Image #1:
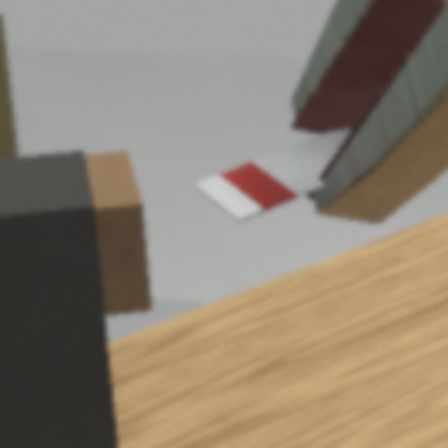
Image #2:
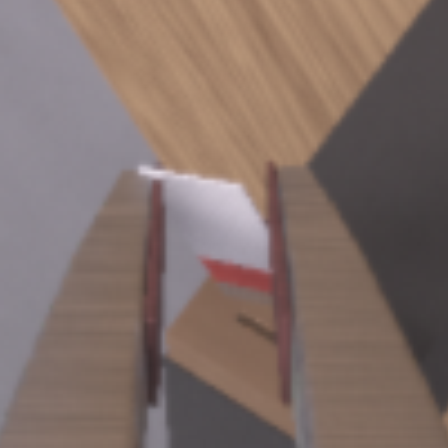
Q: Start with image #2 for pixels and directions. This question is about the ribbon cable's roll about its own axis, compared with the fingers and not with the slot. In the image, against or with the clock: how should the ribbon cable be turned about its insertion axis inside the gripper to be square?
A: against the clock
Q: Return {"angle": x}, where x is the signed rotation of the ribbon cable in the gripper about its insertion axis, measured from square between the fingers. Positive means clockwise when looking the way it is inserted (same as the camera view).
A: {"angle": 25}
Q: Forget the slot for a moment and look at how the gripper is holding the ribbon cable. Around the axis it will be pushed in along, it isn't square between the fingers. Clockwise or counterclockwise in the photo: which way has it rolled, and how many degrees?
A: clockwise, 25 degrees
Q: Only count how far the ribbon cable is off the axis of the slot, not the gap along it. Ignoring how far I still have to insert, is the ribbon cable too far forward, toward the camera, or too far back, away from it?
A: It's too far forward.
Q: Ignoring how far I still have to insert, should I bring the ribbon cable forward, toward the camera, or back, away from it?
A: I should bring it back.
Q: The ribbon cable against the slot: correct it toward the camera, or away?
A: away
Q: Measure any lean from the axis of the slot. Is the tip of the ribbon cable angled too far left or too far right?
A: Too far right
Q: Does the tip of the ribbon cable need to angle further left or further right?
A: Further left
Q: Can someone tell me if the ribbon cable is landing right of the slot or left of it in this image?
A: It's landing left of it.
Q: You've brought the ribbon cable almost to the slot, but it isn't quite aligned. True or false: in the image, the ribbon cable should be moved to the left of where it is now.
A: False
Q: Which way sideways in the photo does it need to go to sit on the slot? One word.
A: right
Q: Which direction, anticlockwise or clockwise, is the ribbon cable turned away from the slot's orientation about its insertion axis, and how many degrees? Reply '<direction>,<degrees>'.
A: anticlockwise,9
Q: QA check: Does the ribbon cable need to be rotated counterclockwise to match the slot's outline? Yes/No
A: No
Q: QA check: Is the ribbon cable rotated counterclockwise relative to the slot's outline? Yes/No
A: Yes
